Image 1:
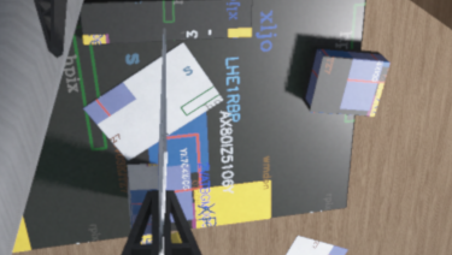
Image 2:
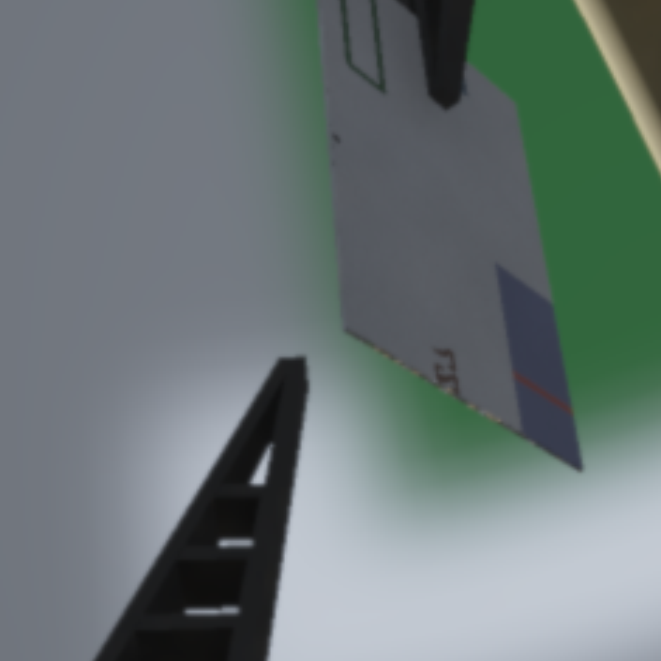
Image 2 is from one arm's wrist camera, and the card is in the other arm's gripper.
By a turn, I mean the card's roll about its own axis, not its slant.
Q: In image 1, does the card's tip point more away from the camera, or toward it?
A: Away
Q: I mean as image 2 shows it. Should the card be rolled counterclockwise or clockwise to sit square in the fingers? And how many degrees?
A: Clockwise, 2.5°
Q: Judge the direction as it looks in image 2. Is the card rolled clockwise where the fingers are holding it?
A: No
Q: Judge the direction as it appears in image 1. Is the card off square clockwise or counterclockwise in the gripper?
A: Clockwise
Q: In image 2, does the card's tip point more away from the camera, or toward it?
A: Toward
